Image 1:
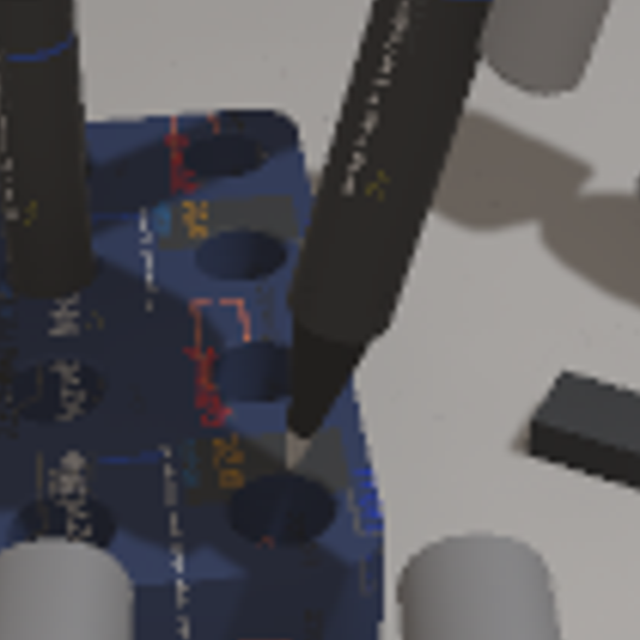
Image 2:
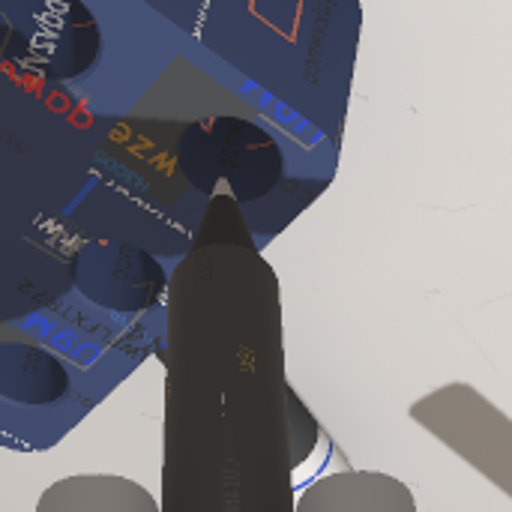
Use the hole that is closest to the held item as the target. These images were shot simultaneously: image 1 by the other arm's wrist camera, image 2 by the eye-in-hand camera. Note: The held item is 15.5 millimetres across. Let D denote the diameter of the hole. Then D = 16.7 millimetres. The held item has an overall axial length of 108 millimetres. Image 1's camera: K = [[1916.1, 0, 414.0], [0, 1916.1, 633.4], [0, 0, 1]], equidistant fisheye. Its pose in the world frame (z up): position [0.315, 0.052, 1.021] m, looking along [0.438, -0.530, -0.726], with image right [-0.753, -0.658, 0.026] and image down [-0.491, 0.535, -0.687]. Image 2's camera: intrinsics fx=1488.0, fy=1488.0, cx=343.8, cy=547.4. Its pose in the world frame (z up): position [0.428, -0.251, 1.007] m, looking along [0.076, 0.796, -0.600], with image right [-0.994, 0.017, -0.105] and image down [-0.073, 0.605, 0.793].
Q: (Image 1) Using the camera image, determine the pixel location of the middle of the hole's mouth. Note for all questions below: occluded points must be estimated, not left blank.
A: (281, 505)
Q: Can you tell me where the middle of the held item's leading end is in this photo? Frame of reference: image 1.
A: (290, 465)
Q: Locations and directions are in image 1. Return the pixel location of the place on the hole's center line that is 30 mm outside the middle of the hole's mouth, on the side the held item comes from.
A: (276, 352)
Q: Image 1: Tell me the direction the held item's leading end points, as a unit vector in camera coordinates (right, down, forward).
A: [-0.27, 0.67, 0.69]
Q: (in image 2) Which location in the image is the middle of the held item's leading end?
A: (222, 182)
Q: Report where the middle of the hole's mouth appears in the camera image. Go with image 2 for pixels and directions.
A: (228, 163)
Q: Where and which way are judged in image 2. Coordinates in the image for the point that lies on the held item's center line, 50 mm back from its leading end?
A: (225, 375)
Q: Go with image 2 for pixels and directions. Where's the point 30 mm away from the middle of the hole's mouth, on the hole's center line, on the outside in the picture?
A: (197, 294)
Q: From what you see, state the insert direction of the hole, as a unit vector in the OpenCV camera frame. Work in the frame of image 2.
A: [0.10, -0.79, 0.60]
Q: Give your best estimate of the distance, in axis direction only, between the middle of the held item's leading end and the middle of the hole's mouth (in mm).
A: 7.2 mm
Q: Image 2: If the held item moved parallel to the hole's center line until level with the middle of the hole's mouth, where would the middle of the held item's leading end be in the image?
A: (229, 152)
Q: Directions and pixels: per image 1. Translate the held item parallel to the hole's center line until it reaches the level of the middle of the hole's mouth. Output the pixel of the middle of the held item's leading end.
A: (291, 499)
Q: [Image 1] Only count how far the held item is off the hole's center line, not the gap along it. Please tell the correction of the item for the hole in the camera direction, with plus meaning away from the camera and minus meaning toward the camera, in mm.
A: -1.3 mm
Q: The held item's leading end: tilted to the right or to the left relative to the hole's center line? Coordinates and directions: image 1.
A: left
